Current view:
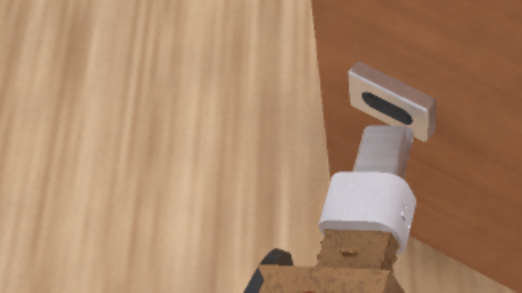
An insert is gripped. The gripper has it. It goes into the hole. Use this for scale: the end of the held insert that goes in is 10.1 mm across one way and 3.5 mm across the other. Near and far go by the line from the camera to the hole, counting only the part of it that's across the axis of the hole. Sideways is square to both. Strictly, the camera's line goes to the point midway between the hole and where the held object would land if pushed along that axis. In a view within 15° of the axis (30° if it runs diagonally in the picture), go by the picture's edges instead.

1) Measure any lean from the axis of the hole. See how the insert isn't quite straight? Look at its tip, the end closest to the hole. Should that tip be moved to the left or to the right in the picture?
Right

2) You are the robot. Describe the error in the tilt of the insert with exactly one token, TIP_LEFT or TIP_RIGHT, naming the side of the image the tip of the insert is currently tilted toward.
TIP_LEFT

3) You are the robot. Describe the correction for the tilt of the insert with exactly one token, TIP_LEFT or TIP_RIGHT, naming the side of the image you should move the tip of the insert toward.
TIP_RIGHT

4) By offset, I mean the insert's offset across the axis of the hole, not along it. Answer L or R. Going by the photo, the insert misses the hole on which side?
R

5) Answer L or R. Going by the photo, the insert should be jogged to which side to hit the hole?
L

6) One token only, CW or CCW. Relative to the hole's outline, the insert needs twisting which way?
CW

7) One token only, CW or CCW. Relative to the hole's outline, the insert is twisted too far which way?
CCW

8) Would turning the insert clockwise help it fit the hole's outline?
Yes.
